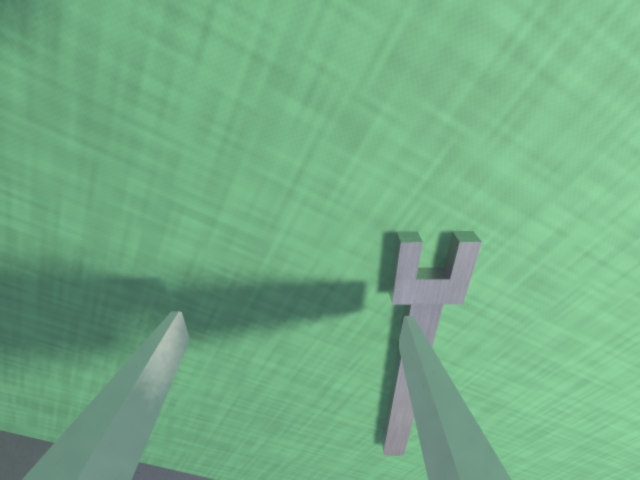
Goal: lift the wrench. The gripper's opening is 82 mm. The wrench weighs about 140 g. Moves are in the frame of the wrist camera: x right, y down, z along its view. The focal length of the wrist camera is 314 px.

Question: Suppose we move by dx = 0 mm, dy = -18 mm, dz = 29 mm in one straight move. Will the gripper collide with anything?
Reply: Yes

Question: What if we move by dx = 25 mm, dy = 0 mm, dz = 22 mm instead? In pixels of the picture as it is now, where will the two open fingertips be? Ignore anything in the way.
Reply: [261, 311] and [443, 315]

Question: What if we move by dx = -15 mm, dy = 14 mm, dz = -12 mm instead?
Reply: [127, 374] and [367, 380]
